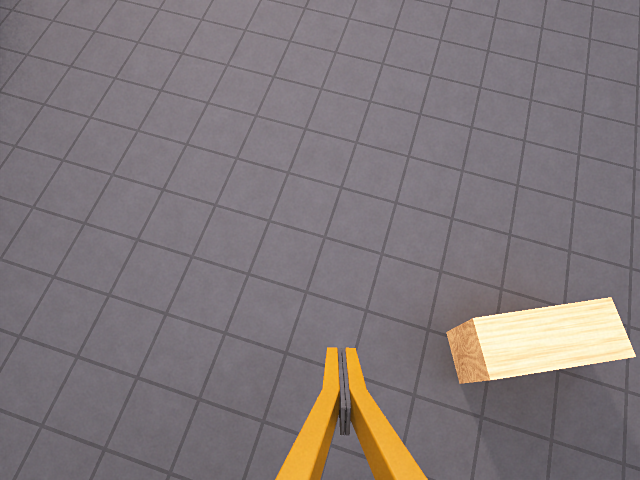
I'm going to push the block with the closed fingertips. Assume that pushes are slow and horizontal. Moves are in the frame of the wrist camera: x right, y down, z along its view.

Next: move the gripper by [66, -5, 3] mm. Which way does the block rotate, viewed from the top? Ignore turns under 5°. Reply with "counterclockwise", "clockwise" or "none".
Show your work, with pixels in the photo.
The push goes from [340, 359] to [490, 345].
In the photo, it goes mostly right.
The center of mass is at [530, 343]. Projected to the push's height, it's at [538, 341].
The push's line passes through the center of mass.
Pushing right, through the center of mass, slides it with almost no turn.
Answer: none

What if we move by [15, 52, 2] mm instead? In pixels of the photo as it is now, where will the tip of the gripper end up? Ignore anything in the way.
[375, 477]

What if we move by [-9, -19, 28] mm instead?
[319, 305]

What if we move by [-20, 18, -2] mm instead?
[295, 403]
